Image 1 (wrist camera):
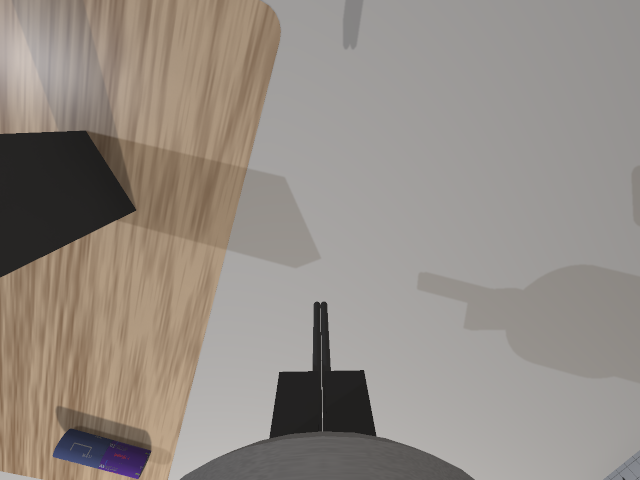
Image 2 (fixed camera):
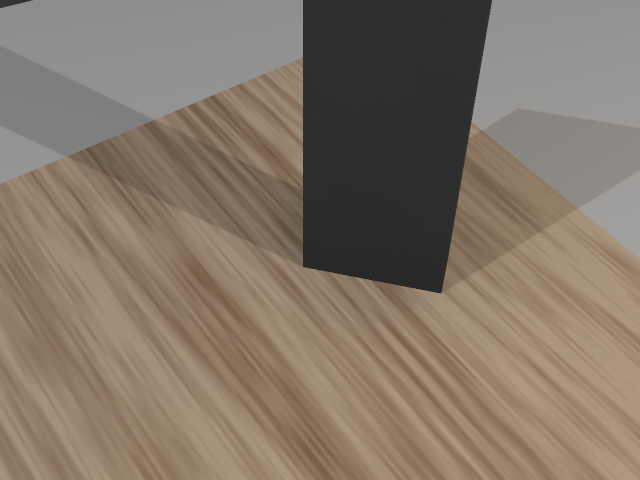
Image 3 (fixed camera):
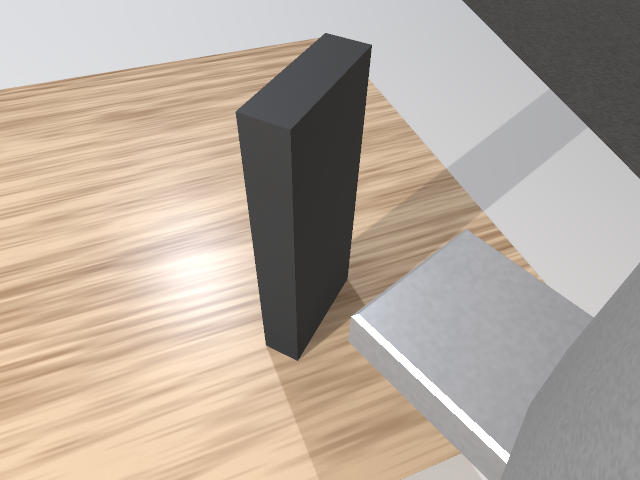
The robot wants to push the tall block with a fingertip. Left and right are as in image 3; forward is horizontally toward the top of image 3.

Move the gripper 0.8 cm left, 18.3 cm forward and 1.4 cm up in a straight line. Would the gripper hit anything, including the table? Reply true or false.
false
